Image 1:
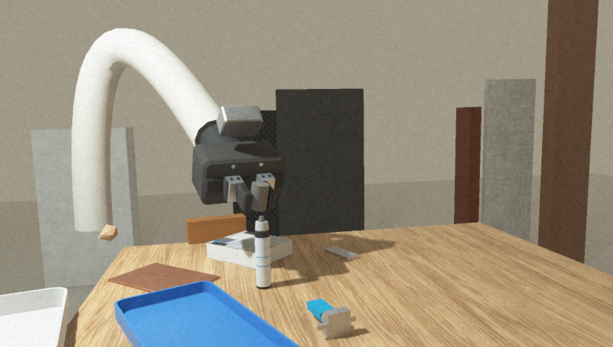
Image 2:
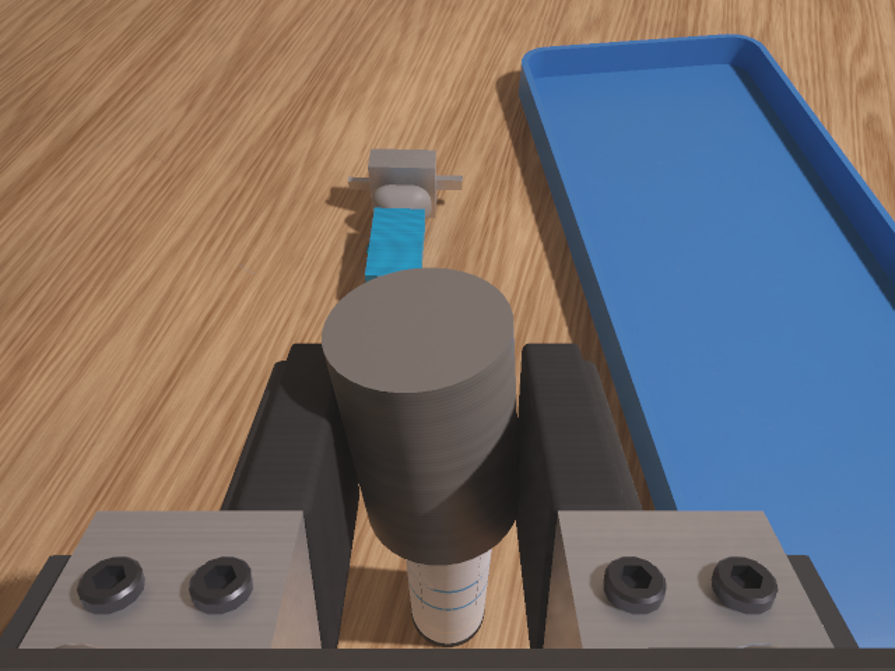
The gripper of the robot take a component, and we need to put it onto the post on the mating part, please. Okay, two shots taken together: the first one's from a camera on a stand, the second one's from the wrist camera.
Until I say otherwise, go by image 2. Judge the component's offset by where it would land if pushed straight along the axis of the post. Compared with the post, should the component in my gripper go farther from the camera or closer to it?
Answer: It should go farther from the camera.
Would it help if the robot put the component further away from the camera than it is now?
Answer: Yes
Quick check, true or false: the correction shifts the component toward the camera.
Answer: False
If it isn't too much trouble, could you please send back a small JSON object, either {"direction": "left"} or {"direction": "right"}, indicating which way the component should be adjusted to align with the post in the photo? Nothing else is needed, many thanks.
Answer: {"direction": "right"}
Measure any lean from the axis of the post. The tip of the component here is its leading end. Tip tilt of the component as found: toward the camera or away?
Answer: As found, the tip is tilted 11° toward the camera.
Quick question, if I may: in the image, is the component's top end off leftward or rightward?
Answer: It is off 5° leftward.
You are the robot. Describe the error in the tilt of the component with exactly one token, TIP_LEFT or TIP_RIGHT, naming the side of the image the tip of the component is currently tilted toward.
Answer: TIP_RIGHT
